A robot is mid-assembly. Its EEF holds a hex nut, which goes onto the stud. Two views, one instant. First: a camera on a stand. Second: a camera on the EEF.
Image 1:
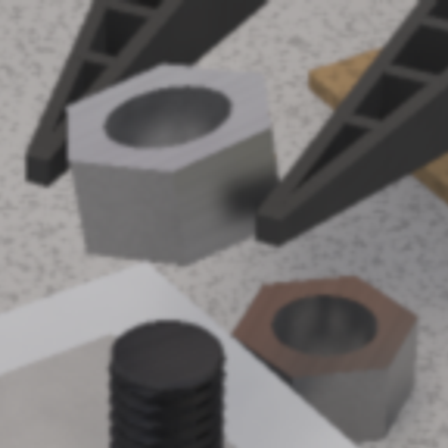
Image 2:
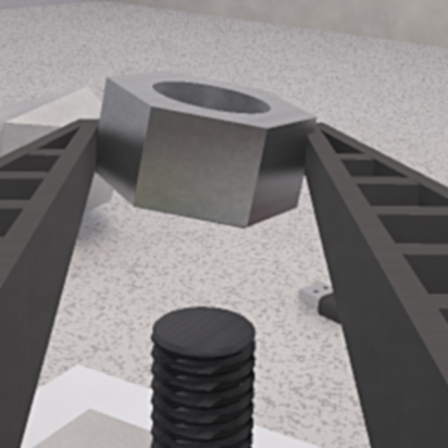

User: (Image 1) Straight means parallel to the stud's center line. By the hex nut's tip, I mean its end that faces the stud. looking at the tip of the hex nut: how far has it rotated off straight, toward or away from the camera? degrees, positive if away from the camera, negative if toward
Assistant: -4.2°
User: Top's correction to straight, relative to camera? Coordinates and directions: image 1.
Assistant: 4.2° toward the camera.
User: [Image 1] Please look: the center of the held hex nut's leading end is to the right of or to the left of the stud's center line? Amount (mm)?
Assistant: 2 mm right
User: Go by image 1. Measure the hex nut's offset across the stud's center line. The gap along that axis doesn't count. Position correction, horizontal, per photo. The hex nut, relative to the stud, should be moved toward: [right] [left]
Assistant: Left
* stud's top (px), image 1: (167, 350)
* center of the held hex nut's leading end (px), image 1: (183, 211)
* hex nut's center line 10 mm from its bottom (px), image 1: (174, 156)
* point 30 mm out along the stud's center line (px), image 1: (168, 195)
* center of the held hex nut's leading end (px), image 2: (193, 189)
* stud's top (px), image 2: (203, 326)
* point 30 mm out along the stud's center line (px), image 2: (206, 170)
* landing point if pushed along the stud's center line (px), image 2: (192, 329)
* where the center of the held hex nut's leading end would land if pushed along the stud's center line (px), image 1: (182, 349)
